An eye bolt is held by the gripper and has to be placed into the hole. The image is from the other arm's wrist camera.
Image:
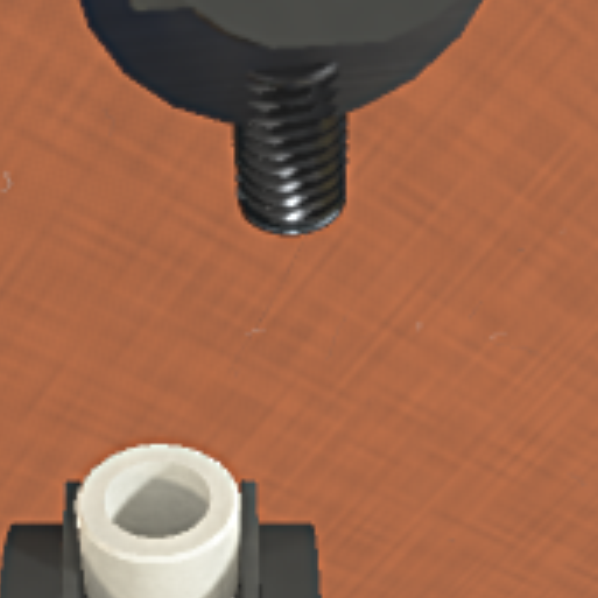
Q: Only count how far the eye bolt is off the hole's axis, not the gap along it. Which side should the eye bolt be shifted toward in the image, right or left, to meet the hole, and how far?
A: Left, 10.4 mm
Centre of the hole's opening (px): (157, 498)
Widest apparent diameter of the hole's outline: 107 px
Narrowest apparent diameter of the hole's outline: 77 px
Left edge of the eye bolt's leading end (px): (238, 204)

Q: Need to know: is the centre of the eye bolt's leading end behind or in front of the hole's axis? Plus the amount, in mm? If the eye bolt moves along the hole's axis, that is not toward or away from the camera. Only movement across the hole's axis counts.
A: Behind, 5.6 mm

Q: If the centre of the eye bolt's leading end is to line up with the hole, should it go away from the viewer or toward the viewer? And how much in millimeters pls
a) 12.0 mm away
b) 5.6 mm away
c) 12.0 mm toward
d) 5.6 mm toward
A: d
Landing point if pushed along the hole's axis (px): (282, 450)
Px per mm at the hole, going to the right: 12.2
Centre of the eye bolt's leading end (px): (291, 201)

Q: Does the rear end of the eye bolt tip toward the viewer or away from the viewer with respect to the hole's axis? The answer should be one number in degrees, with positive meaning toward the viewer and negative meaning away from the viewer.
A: +4.8
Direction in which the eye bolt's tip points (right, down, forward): [0.07, 0.59, 0.81]
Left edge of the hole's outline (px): (104, 499)
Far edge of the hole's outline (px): (158, 460)
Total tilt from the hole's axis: 5.7°
